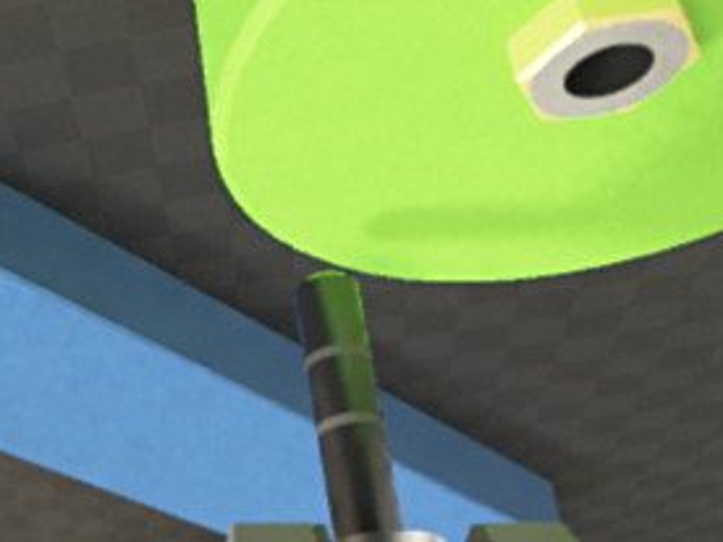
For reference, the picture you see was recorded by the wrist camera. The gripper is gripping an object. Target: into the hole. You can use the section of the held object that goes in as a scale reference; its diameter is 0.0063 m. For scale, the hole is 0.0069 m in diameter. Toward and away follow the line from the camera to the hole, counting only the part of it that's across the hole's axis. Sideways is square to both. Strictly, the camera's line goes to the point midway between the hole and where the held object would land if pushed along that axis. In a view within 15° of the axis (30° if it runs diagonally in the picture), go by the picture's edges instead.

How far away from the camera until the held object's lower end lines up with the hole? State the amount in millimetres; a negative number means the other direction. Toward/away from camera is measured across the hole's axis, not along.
-18.3
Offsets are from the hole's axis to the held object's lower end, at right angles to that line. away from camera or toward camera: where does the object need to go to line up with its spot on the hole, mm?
toward camera, 18.3 mm
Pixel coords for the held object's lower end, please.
(323, 282)
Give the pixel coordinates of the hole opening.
(608, 71)
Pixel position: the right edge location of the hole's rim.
(655, 57)
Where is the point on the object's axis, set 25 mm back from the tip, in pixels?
(363, 506)
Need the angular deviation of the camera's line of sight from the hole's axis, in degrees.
55°
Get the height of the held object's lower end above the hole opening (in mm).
2.7 mm
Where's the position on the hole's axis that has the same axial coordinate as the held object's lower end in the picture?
(615, 96)
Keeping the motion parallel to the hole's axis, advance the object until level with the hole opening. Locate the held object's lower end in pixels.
(320, 260)
